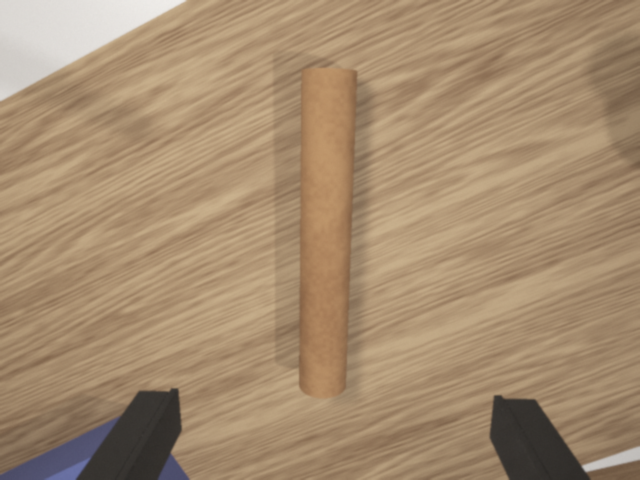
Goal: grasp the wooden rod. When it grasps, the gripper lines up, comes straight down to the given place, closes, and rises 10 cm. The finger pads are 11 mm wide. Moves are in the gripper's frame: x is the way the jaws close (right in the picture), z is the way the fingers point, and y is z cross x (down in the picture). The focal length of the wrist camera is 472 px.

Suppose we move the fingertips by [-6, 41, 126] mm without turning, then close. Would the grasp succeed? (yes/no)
no

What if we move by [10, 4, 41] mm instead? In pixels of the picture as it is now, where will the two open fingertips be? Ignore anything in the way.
[256, 341] and [480, 345]
